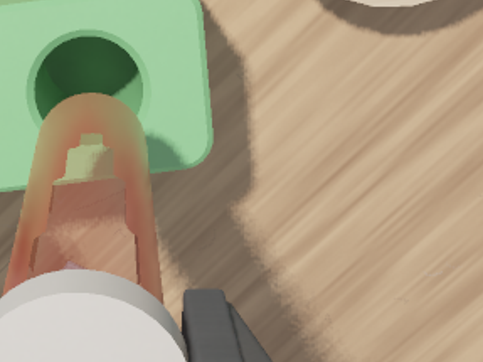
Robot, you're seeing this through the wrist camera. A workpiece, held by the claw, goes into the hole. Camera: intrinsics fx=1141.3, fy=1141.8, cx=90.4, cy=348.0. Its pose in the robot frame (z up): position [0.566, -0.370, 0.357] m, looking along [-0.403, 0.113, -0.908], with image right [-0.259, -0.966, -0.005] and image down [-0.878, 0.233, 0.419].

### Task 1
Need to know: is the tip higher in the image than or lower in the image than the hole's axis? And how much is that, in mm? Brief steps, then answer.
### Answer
Tip at [91, 146], hole at [88, 93]
Gap along the axis ≈ 35.9 mm
Pushed straight in, it lands at [92, 111]
Its miss has a component of 17.6 px down in the image
Scale that way ≈ 3.82 px/mm
Offset = 17.6 / 3.82 = 4.6 mm
Answer: Lower, 4.6 mm

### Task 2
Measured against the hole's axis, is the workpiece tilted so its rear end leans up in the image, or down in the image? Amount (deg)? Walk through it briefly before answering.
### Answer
Tip at [91, 146]
50 mm back along its center line: [87, 214]
If it were straight, that would be at [90, 213]
The difference has a component of 1.9 px down in the image
At about 4.94 px/mm, that's 1.9 / 4.94 = 0.4 mm
Its rear end leans asin(0.4 / 50) = 0° that way
Answer: 0°

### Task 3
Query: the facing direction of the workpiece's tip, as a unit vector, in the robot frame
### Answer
[0.00, -0.01, -1.00]

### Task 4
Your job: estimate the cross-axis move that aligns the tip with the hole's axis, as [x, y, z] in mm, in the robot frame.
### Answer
[4.7, -0.2, 0.0]
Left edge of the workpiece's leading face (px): [42, 146]
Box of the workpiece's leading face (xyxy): [42, 97, 140, 193]
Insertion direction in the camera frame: [0.01, -0.42, 0.91]
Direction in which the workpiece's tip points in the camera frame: [0.02, -0.43, 0.90]
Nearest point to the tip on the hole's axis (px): [87, 126]
